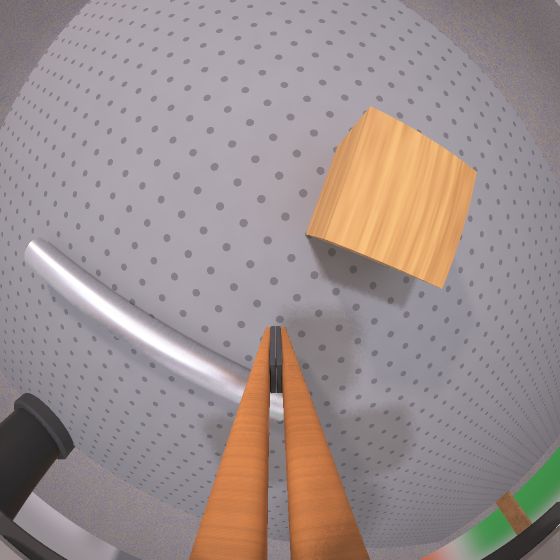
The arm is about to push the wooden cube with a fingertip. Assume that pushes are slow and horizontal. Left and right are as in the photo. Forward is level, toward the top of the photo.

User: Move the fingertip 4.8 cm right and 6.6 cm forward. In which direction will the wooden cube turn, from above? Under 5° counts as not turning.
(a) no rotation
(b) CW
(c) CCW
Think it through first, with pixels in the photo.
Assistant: The push goes from [275, 338] to [369, 215].
In the photo, it goes mostly up.
The center of mass is at [385, 203]. Projected to the push's height, it's at [376, 205].
The push's line passes through the center of mass.
Pushing up, through the center of mass, slides it with almost no turn.
Answer: a

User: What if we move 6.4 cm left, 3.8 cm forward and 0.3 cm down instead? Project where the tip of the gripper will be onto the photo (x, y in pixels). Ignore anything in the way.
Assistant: [159, 268]

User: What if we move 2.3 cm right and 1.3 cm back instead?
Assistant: [316, 358]

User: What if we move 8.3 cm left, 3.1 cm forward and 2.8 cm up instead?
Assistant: [101, 295]

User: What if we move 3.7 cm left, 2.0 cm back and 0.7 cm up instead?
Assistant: [209, 373]
